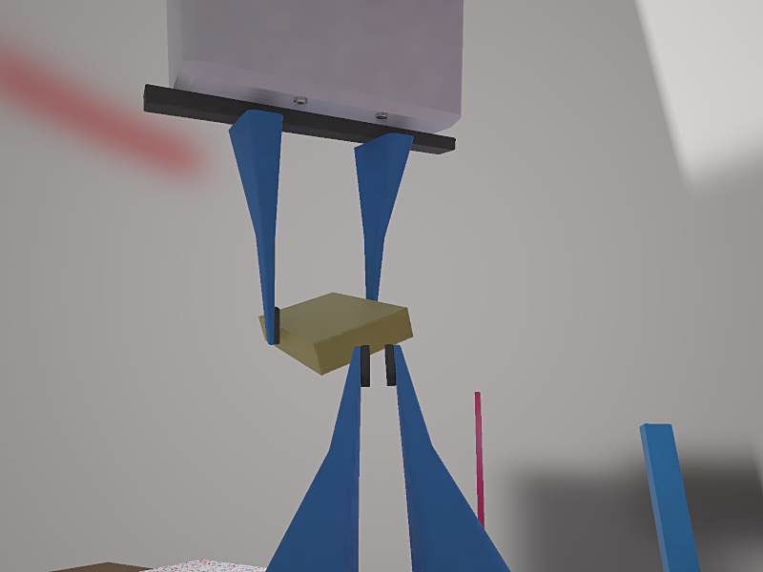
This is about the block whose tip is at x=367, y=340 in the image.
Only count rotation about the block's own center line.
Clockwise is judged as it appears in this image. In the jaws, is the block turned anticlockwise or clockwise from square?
Anticlockwise

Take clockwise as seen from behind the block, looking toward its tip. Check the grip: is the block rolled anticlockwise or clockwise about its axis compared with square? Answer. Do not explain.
Clockwise

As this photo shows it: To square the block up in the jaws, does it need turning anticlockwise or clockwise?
Clockwise
